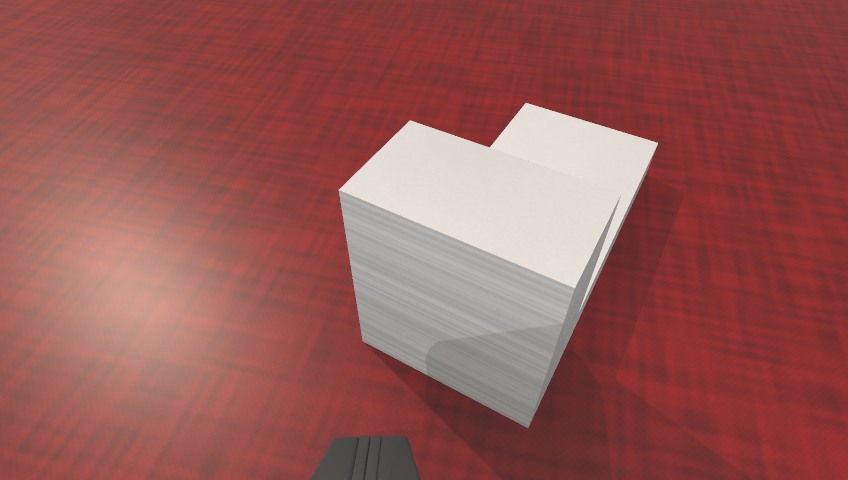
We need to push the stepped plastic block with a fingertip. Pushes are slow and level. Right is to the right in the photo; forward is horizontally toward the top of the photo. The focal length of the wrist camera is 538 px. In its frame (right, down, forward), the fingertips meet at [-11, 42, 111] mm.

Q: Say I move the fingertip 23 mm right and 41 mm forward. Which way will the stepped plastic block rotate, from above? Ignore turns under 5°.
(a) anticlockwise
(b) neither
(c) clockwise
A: b
